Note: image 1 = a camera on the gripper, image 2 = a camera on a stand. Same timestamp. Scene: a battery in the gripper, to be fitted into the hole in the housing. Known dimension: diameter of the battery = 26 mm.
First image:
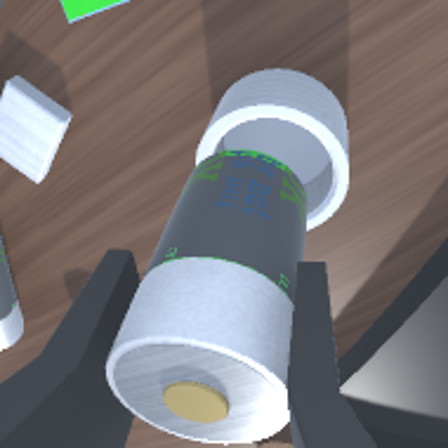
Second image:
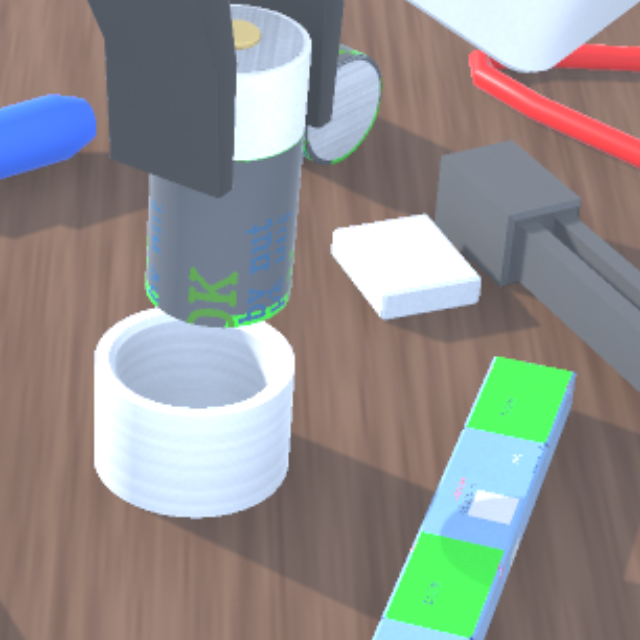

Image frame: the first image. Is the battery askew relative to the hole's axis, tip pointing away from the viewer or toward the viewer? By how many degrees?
away, 1°
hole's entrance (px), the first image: (271, 175)
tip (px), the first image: (245, 202)
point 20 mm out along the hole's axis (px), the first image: (260, 227)
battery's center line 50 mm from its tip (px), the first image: (196, 399)
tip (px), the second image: (217, 288)
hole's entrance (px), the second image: (194, 358)
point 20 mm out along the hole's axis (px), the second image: (198, 265)
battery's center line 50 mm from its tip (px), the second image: (233, 38)
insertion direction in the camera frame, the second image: [0.00, 0.81, 0.58]
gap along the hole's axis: 14.0 mm
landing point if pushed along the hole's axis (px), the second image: (214, 353)
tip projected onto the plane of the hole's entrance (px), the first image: (254, 168)
